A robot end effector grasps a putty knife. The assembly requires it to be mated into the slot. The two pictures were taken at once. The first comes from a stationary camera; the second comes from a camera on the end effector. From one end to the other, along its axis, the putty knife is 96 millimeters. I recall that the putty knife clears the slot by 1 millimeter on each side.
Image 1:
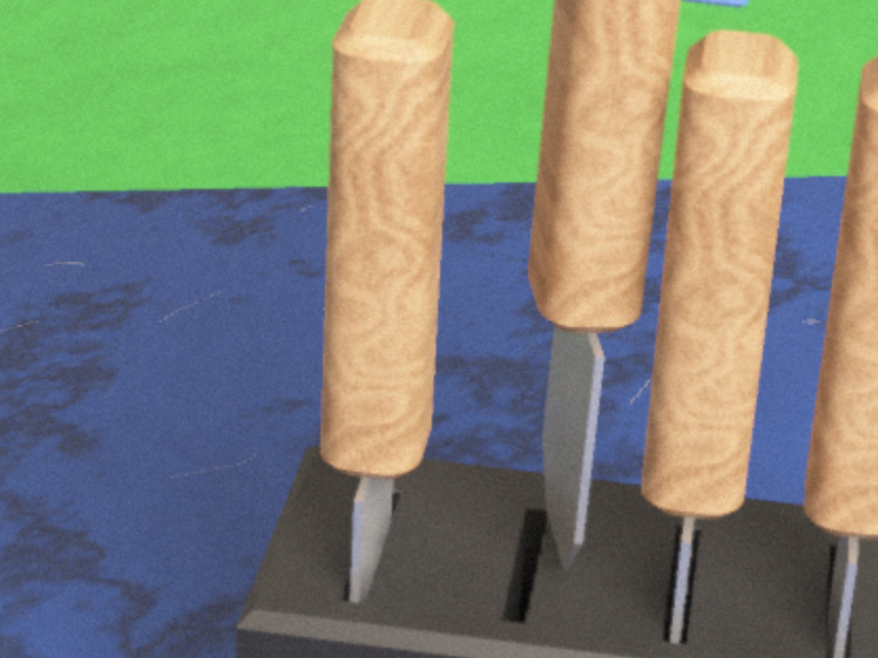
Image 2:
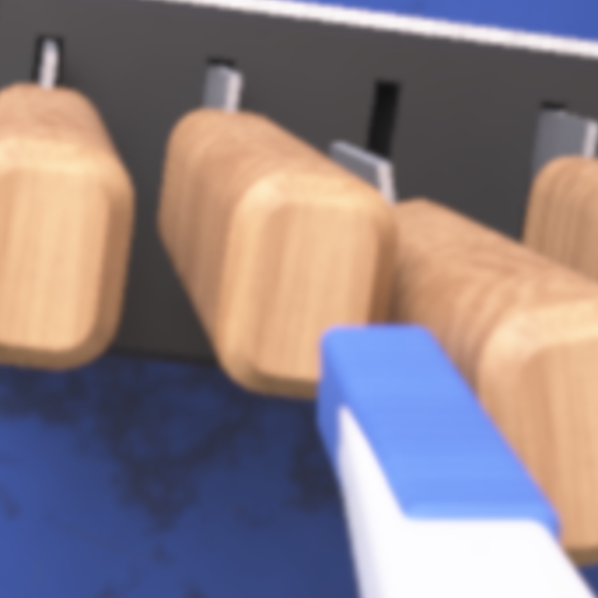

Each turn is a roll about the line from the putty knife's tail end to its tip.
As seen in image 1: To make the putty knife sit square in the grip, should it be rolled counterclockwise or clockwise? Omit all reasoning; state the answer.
Clockwise
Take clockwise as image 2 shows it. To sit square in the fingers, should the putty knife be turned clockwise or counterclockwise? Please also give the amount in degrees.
9° clockwise
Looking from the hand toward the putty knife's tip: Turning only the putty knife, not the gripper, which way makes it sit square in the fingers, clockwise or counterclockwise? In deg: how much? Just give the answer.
9° clockwise
